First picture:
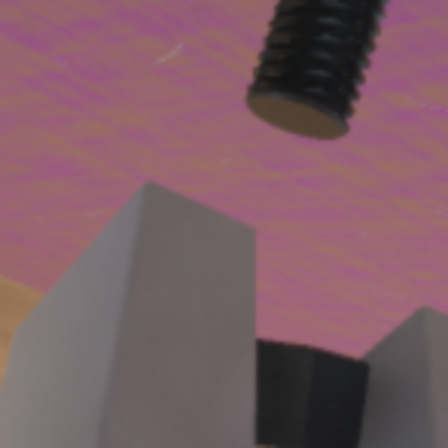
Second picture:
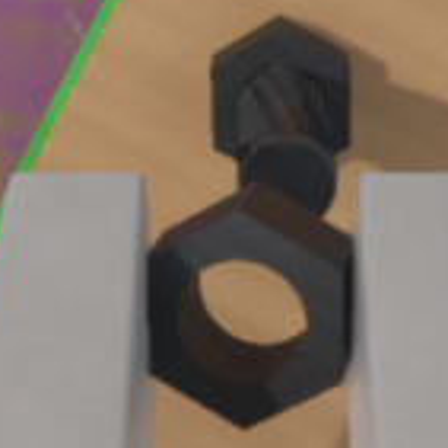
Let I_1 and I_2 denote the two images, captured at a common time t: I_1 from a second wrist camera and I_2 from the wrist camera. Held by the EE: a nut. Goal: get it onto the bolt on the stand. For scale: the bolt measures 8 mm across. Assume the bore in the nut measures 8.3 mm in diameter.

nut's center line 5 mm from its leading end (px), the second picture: [246, 313]

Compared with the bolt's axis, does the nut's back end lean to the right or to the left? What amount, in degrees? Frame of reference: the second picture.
left, 10.7°

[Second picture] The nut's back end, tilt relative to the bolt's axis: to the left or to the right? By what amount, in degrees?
left, 10.7°
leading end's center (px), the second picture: [260, 285]
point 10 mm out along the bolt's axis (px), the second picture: [290, 225]
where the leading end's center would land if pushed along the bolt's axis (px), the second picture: [259, 212]
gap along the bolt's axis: 1.65 cm
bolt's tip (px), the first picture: [295, 118]

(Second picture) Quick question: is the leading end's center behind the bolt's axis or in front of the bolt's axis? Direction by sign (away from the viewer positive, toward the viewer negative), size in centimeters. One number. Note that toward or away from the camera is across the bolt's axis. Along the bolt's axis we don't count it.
0.20

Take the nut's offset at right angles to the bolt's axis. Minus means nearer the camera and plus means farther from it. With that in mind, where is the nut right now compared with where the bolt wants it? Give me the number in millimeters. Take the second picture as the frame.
+2.0 mm
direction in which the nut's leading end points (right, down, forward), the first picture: [0.14, -0.99, 0.09]
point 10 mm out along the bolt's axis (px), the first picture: [252, 249]
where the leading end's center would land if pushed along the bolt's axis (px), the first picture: [334, 127]
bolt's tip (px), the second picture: [287, 185]
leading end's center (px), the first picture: [263, 346]

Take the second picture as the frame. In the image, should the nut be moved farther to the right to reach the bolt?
Yes

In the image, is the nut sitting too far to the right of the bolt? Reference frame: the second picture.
No

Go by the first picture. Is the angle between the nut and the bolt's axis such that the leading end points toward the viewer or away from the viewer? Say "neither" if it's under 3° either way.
toward
